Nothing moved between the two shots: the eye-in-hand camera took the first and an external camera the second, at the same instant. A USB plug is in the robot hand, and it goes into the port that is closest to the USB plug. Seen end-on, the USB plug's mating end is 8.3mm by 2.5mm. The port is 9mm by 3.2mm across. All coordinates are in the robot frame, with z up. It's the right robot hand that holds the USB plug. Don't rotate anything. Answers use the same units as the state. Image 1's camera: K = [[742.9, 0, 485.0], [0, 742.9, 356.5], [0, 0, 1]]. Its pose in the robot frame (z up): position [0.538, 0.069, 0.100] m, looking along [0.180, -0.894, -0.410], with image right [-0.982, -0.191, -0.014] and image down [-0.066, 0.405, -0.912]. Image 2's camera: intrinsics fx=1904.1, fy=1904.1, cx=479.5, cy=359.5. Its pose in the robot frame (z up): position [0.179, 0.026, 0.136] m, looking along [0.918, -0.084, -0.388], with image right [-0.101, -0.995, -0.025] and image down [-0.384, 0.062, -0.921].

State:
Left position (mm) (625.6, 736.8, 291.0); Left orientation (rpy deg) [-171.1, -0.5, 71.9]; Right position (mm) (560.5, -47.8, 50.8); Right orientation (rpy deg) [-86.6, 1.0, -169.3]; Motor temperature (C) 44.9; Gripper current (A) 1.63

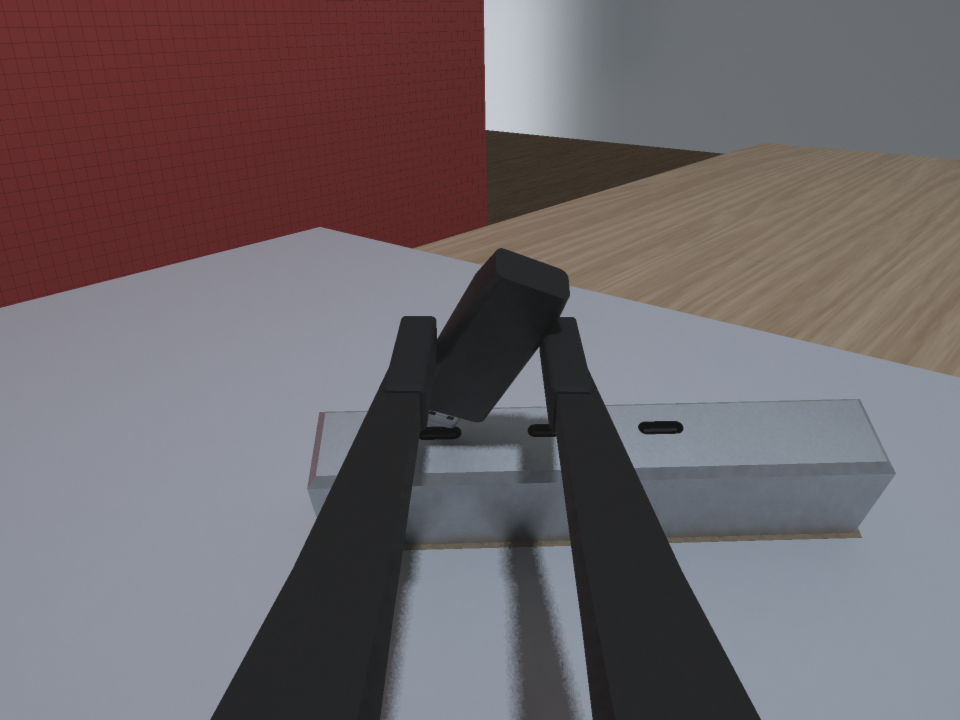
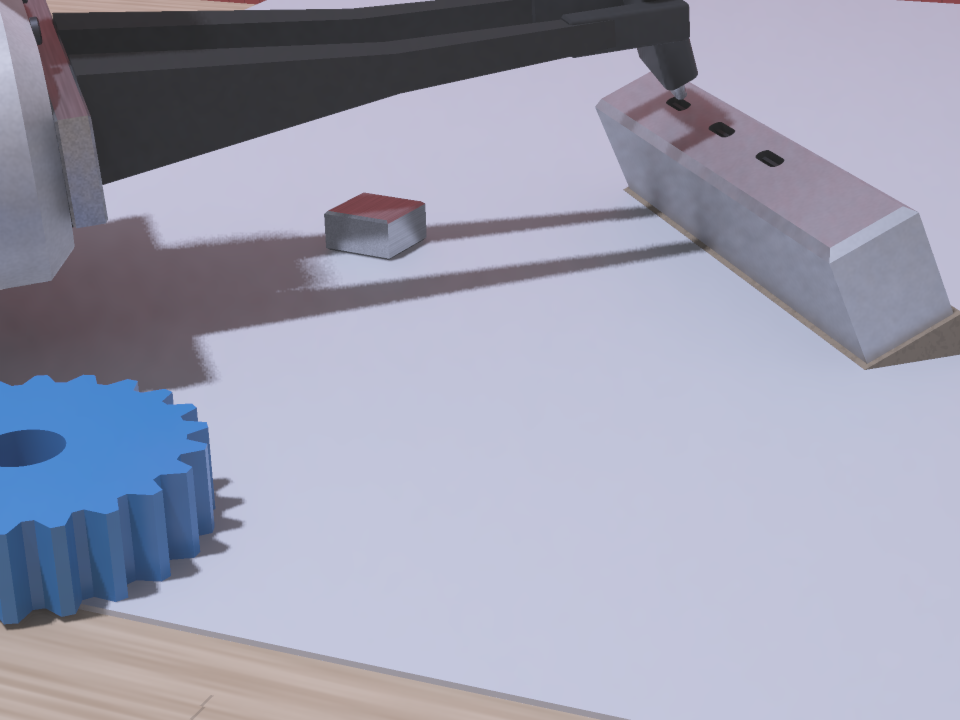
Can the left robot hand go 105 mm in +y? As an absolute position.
(625.6, 841.8, 291.0)
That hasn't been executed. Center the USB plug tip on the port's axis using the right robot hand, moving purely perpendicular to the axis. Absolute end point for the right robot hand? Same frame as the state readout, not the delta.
(559.9, -47.3, 50.5)
